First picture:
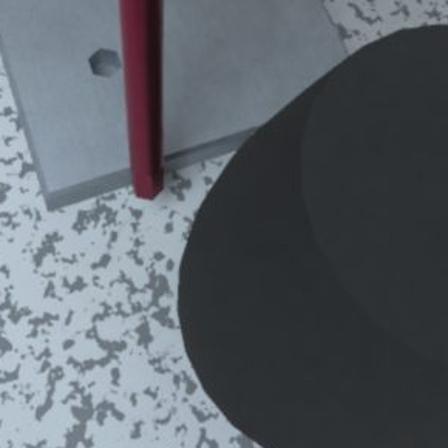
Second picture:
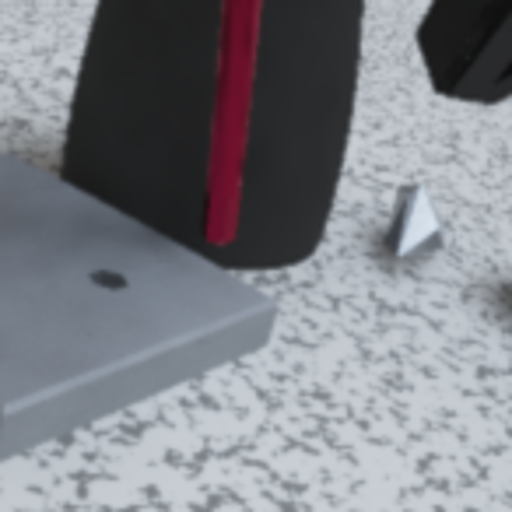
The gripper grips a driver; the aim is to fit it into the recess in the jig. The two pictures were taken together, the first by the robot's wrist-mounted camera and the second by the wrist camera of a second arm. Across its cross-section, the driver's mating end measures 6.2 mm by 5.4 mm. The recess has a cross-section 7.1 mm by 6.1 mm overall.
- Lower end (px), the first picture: x=147, y=187
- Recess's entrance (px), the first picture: x=104, y=62
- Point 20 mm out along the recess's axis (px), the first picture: x=106, y=15
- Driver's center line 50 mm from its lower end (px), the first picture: x=141, y=19
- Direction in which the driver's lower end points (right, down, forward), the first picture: [0.01, 0.63, 0.78]
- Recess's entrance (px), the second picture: x=108, y=279
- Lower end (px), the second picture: x=217, y=236
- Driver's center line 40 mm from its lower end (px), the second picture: x=238, y=32
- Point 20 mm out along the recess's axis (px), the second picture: x=131, y=168
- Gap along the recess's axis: 2.3 mm
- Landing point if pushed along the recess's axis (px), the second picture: x=214, y=248
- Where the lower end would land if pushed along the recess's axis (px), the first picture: x=146, y=191
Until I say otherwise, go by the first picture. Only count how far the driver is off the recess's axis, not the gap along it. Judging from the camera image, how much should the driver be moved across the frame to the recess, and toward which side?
10.5 mm toward the left
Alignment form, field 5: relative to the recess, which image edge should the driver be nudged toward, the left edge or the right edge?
Left edge
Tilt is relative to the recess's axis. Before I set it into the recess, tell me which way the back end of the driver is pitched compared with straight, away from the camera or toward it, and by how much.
Away from the camera by 10°
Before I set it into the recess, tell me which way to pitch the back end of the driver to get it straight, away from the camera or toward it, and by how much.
Toward the camera by 10°
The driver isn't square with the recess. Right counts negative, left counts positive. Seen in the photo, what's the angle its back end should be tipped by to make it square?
-5°
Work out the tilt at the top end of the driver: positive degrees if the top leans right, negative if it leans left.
-5°
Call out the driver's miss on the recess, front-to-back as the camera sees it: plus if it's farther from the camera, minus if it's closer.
-25.9 mm
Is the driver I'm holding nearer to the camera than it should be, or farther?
It's nearer than it should be.
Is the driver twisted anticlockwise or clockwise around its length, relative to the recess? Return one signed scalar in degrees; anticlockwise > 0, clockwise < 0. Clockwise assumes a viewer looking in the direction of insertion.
-3
